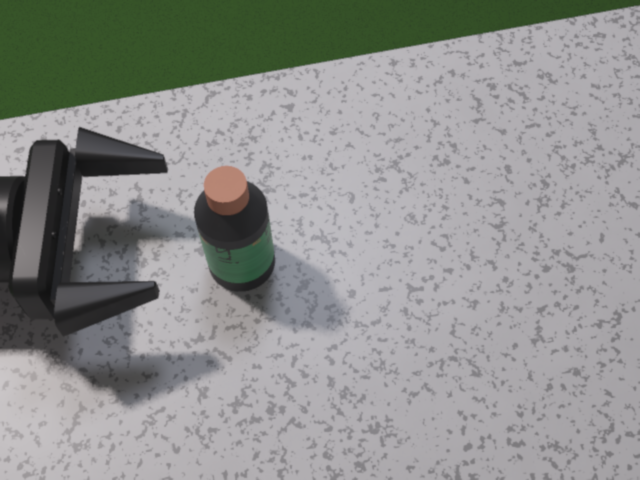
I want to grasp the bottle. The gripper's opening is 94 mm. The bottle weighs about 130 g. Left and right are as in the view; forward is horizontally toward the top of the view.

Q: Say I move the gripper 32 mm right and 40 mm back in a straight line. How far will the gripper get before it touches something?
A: About 44 mm
